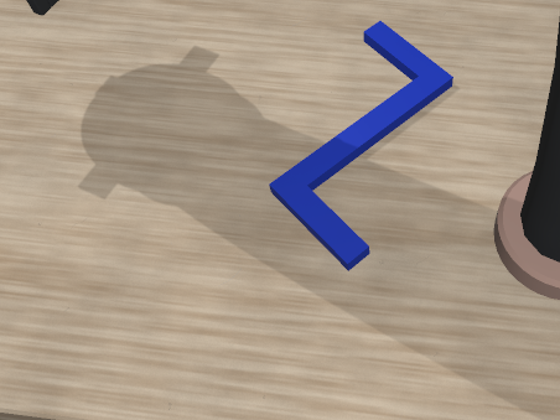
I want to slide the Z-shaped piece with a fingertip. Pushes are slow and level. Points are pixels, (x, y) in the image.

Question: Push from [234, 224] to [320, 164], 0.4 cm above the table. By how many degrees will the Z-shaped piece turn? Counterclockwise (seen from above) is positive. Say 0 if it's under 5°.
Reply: 0
